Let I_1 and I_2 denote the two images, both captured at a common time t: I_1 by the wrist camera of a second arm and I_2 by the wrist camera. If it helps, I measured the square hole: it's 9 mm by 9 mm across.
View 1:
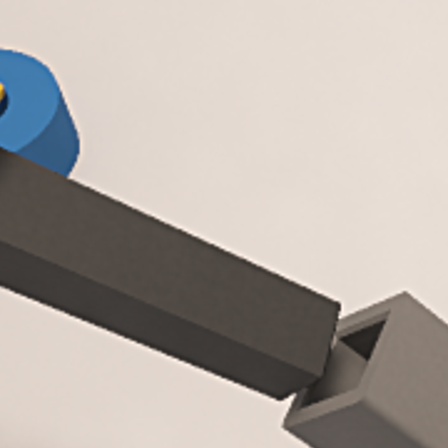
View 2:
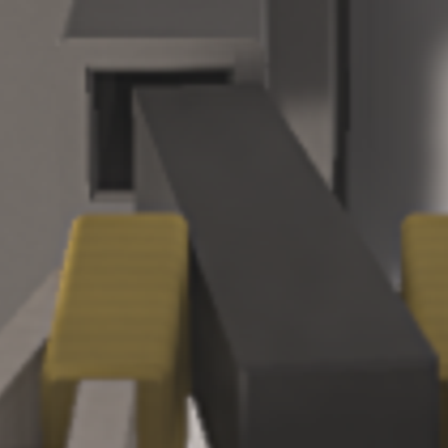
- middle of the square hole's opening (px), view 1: (344, 359)
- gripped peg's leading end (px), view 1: (313, 353)
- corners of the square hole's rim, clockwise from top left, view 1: (333, 336), (386, 314), (356, 385), (302, 405)
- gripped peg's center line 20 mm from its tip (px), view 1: (129, 273)
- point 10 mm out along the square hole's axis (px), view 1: (269, 303)
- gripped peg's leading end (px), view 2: (198, 146)
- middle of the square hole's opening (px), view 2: (161, 134)
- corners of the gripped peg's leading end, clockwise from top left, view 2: (132, 86), (261, 81), (262, 206), (134, 212)
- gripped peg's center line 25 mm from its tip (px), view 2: (239, 238)
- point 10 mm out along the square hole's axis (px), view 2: (153, 191)
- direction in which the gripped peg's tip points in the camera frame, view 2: [-0.13, -0.11, 0.99]
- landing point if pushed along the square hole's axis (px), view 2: (199, 134)
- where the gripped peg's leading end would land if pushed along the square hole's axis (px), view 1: (329, 365)
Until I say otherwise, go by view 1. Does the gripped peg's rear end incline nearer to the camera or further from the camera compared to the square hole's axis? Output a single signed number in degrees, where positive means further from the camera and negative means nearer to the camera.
1
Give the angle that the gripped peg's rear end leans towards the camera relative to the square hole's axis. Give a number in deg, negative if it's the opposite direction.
-1
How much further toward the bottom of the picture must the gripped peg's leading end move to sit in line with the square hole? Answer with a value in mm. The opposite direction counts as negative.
-1
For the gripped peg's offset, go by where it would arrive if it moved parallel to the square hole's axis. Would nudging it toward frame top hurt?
No
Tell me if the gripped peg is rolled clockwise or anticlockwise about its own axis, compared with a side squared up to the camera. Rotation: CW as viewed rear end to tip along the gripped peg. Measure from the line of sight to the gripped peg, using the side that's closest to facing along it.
anticlockwise
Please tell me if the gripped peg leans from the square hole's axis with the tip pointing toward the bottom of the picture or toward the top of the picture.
up
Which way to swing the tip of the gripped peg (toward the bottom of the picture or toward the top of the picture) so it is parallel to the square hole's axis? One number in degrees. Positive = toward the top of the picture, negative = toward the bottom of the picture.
-12
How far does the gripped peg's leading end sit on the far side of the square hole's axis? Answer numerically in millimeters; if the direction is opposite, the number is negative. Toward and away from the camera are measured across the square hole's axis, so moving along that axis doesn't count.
2
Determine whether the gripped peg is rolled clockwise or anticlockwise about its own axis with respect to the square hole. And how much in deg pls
0°
